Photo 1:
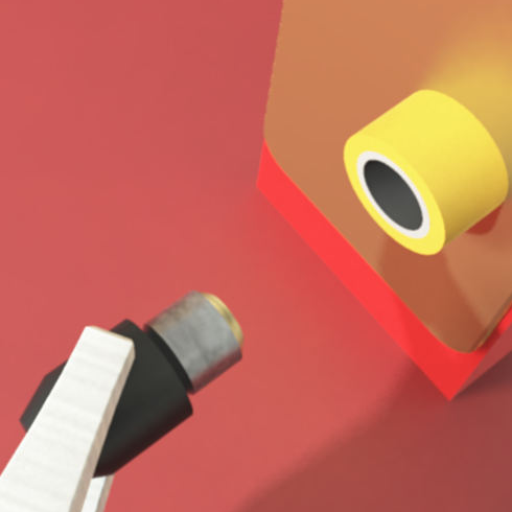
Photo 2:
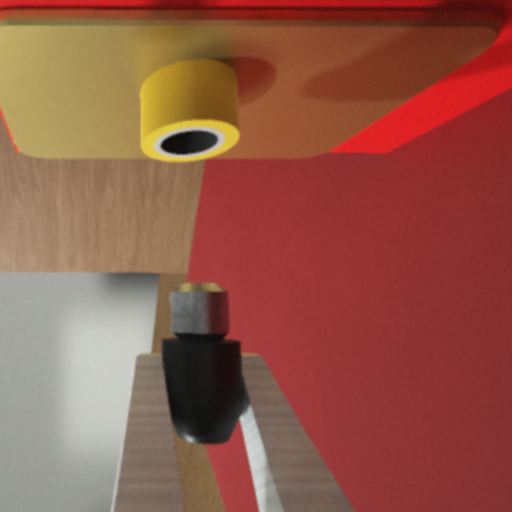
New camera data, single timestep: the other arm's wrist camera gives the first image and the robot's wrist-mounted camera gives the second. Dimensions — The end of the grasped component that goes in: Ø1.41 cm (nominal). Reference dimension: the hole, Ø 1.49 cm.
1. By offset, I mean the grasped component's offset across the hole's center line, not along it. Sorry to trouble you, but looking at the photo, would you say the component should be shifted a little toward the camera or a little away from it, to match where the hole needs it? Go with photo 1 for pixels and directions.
toward
